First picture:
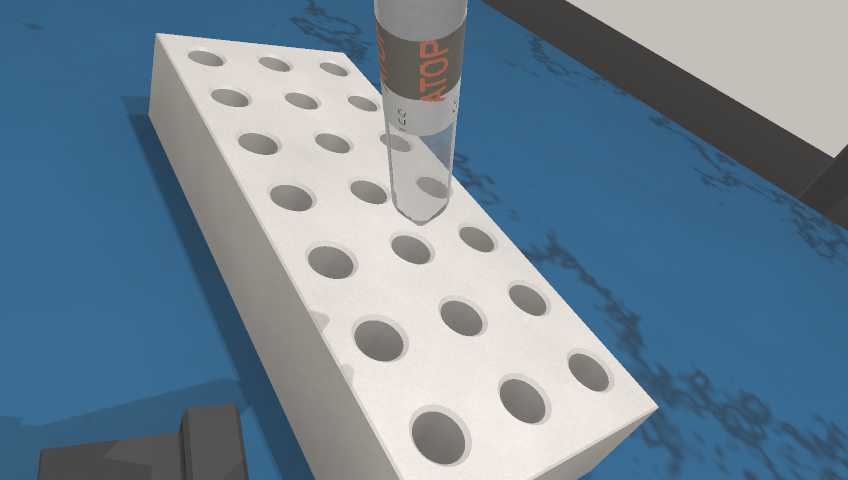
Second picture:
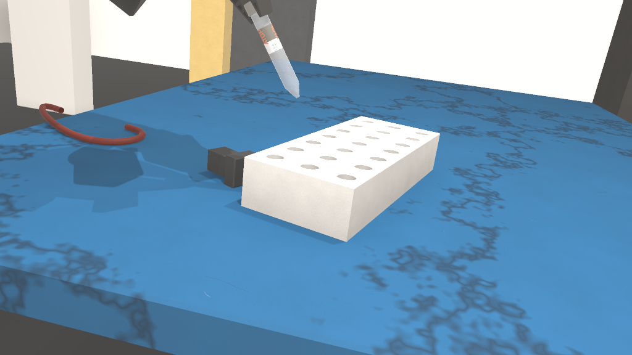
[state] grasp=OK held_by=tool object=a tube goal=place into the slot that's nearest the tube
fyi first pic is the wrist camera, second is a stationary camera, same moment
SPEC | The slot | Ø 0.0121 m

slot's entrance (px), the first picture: (380, 337)
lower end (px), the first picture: (420, 220)
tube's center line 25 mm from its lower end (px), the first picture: (420, 144)
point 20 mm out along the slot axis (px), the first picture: (409, 278)
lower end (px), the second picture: (297, 97)
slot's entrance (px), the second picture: (295, 148)
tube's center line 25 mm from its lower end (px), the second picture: (281, 63)
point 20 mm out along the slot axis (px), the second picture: (298, 120)
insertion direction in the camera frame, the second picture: [-0.11, 0.94, 0.33]
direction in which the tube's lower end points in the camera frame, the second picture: [0.43, 0.88, 0.22]
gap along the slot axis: 35.8 mm
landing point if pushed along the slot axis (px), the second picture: (292, 146)
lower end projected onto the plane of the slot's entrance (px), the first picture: (366, 335)
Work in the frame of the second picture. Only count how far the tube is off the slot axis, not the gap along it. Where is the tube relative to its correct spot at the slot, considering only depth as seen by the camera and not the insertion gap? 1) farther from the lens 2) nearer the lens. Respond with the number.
1
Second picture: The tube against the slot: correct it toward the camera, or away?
toward the camera
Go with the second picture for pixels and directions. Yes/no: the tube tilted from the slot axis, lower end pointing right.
yes
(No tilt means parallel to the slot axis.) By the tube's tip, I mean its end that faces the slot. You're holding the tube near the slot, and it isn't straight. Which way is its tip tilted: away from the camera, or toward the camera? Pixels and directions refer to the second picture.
toward
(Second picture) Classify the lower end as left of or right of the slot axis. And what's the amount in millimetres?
2.1 mm left
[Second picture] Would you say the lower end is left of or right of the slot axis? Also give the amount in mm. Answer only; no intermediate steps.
2.1 mm left
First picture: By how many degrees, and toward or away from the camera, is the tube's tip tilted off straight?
30 degrees, away from the camera.
